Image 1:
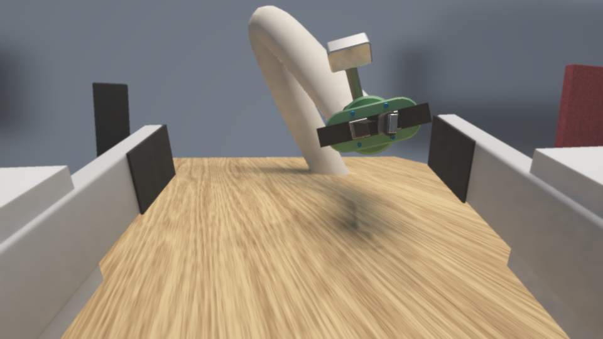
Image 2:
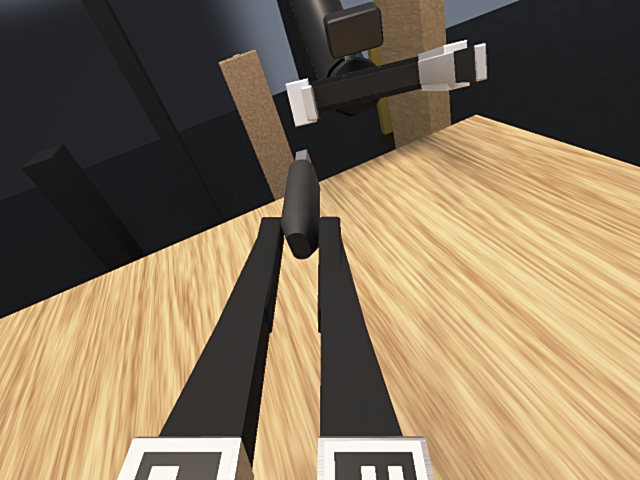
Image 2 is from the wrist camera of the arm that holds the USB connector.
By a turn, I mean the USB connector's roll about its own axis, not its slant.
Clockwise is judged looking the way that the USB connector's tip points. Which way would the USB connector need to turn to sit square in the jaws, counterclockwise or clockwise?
clockwise
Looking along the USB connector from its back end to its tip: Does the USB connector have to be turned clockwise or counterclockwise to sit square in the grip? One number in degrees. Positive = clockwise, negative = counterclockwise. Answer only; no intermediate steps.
16
